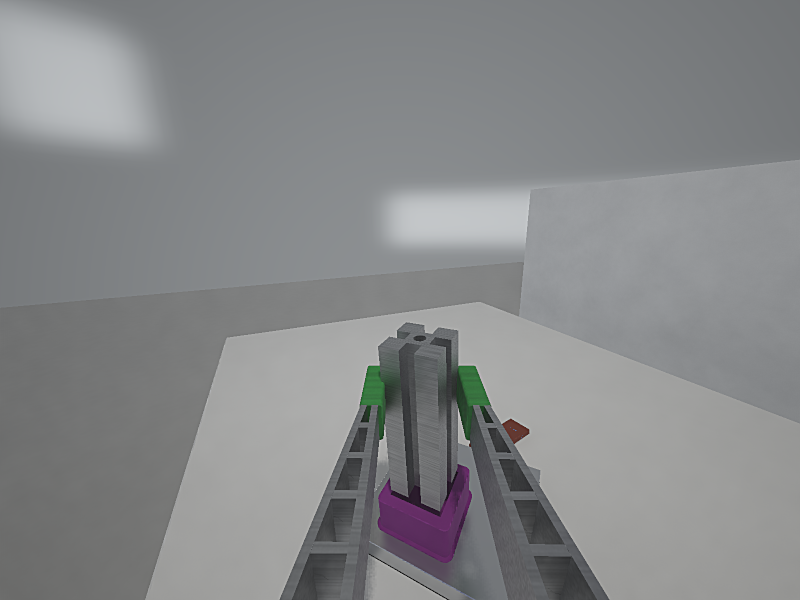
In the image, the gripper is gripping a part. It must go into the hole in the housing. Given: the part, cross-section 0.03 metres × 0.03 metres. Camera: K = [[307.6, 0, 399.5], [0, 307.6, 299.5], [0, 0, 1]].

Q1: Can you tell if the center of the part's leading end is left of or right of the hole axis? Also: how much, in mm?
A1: 0 mm
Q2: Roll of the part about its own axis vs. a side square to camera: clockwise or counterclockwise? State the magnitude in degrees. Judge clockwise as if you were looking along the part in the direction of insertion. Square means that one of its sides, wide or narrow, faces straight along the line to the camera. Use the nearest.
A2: Clockwise, 25.2 degrees
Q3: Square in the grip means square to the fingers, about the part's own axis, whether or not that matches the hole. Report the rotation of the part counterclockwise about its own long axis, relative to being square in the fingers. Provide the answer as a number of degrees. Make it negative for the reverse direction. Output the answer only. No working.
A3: -26.7
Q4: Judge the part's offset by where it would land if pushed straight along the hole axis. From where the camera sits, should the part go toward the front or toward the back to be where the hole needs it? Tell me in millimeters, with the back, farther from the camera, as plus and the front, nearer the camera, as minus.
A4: +3 mm
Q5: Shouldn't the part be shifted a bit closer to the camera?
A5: No
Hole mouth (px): x=425, y=482
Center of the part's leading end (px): x=425, y=478
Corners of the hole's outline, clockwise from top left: x=413, y=455, x=458, y=472, x=440, y=517, x=390, y=494
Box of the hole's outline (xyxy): [390, 455, 458, 517]
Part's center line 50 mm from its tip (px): x=422, y=409
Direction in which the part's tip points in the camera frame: [0.06, 0.94, 0.34]
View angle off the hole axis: 39.7 degrees
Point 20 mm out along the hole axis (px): x=424, y=457
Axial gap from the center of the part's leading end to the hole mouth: 7 mm
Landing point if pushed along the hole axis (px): x=425, y=487
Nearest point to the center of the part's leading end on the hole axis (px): x=425, y=473
